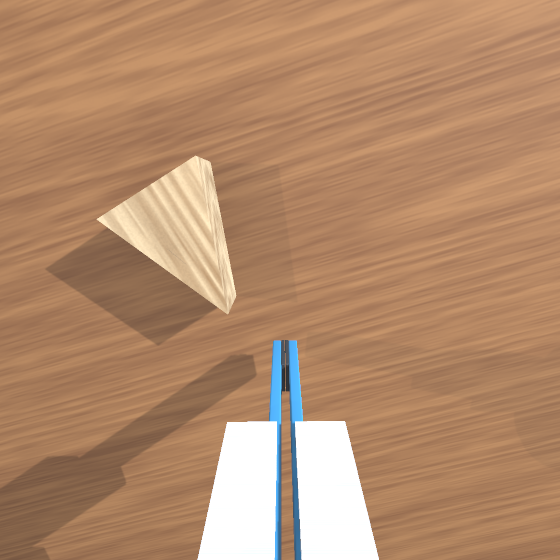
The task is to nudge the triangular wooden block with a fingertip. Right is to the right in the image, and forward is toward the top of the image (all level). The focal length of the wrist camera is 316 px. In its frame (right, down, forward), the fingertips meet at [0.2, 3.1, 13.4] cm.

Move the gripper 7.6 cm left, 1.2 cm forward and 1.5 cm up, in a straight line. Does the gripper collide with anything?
No.
